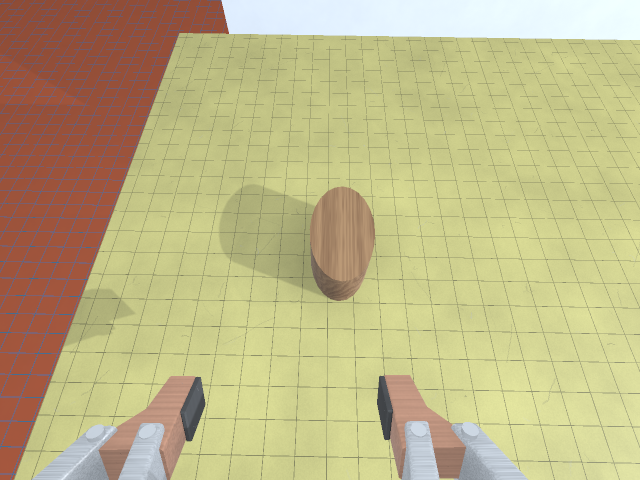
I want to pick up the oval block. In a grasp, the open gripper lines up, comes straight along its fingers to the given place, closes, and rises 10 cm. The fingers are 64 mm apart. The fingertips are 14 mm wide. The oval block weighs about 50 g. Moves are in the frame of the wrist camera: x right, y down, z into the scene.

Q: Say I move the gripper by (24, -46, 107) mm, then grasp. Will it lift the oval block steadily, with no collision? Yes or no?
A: Yes
